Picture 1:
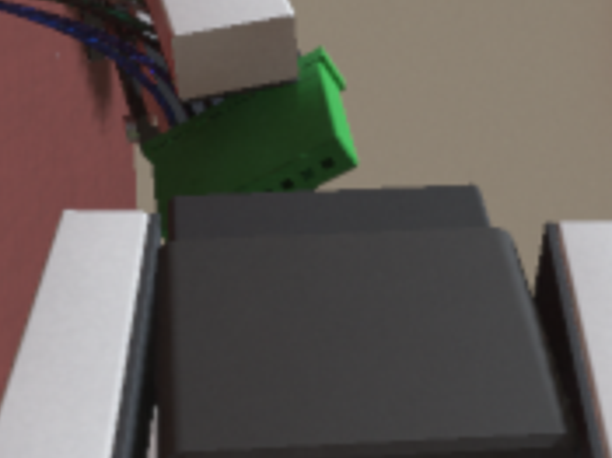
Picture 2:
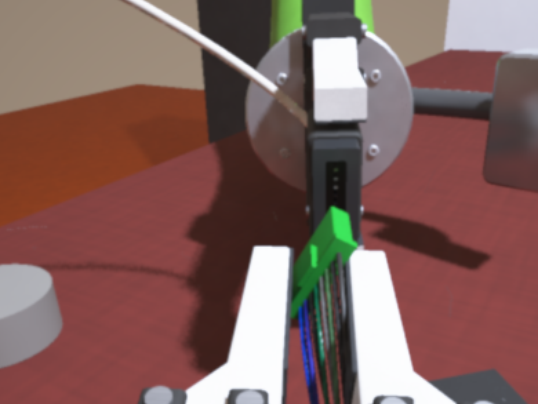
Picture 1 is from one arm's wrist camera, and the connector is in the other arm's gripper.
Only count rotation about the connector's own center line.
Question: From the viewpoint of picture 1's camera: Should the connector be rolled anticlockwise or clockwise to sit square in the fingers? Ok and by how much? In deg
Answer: 26 degrees clockwise

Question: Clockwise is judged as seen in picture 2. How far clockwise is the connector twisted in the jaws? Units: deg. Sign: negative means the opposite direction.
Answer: 26
